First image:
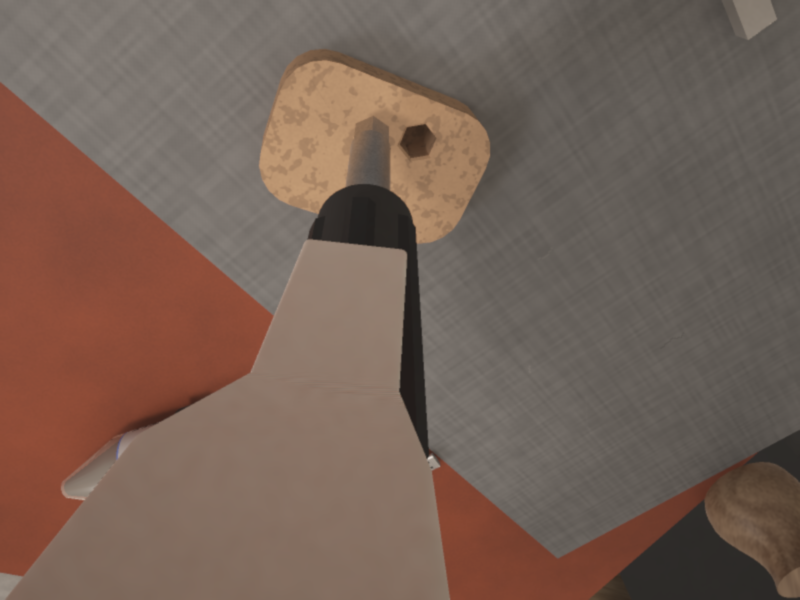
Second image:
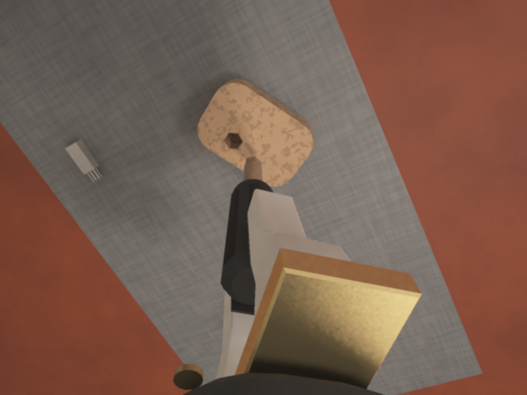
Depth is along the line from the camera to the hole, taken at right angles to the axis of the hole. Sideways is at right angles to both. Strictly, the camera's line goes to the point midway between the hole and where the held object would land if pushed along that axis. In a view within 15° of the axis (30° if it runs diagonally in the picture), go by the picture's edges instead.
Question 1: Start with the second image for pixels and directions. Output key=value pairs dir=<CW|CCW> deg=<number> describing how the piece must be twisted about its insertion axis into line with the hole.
dir=CW deg=17
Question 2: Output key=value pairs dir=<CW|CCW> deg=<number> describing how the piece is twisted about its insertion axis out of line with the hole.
dir=CCW deg=17
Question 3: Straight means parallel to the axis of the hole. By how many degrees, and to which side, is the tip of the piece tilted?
6° to the left
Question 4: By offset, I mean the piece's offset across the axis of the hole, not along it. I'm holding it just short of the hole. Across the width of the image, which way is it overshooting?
To the right.
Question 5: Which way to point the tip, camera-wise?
Toward the camera.
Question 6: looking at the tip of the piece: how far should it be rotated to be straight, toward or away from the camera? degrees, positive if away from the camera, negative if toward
-5°
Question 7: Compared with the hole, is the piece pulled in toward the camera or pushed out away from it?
Pushed out
